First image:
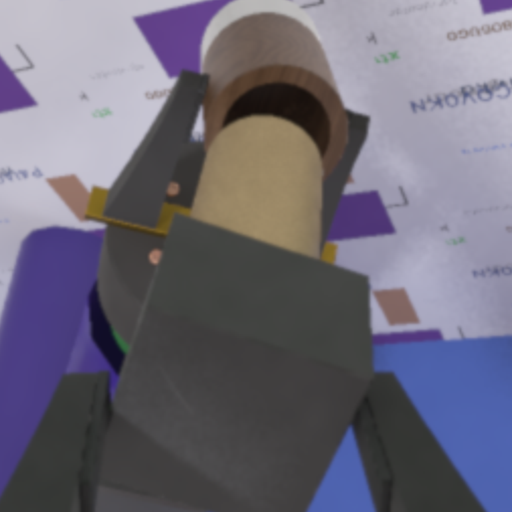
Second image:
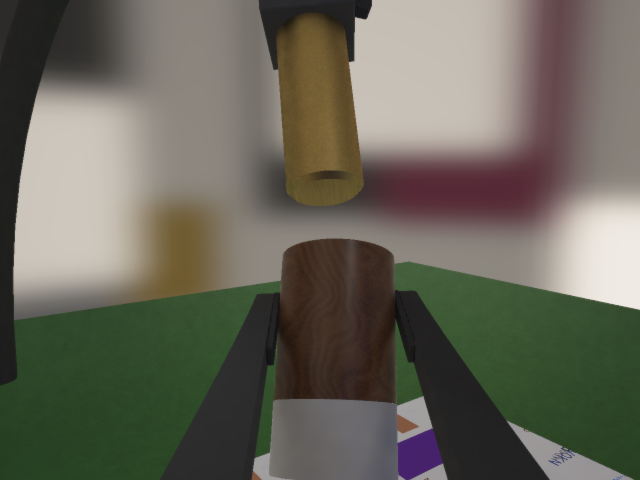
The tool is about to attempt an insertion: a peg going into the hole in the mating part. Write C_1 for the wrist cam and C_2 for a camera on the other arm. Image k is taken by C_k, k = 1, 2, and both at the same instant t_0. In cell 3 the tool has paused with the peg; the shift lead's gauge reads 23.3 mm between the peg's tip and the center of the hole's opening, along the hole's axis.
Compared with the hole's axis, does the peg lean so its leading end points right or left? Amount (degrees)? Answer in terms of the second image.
7° right
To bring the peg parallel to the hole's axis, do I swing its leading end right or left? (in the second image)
left
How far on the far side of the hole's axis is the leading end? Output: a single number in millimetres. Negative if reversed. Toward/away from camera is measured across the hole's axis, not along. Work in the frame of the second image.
0.4
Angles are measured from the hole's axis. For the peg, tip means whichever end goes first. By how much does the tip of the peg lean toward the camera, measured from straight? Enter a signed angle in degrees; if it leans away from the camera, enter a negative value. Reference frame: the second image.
-2°
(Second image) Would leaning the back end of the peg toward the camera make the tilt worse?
Yes
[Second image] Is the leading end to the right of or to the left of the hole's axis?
left
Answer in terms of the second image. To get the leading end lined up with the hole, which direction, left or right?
right
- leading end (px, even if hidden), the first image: (263, 167)
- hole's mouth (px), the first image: (275, 134)
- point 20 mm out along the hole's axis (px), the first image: (282, 167)
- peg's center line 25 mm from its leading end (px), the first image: (256, 217)
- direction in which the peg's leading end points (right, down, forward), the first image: [0.13, -0.49, 0.86]
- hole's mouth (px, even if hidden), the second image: (338, 257)
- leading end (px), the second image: (325, 193)
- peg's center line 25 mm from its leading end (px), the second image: (319, 129)
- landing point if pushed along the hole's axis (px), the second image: (323, 257)
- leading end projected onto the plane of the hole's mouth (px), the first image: (257, 128)
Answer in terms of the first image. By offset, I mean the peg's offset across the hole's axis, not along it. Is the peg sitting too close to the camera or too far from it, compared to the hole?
Too close
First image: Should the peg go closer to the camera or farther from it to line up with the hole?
Farther
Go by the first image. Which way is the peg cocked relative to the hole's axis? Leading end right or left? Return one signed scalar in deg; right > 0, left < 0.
7
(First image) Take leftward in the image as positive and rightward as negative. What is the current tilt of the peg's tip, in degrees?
-7°
